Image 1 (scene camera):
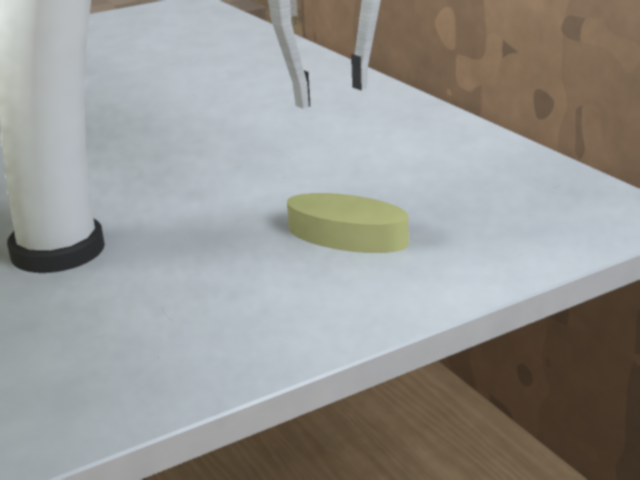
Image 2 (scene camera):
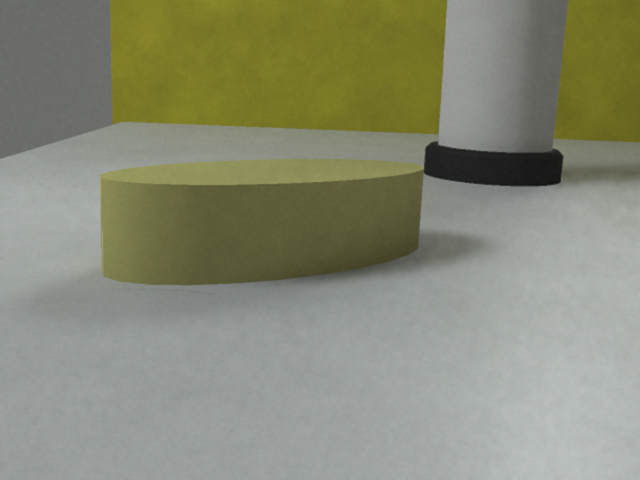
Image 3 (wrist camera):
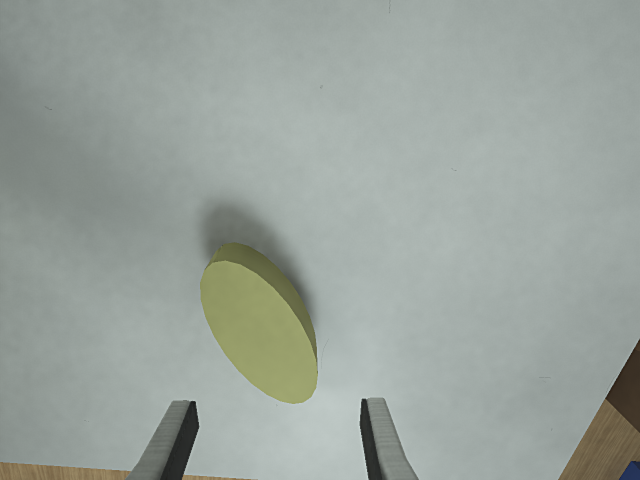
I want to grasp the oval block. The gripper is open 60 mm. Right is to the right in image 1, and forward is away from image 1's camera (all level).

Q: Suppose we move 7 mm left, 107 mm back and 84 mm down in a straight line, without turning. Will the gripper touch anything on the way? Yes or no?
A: No
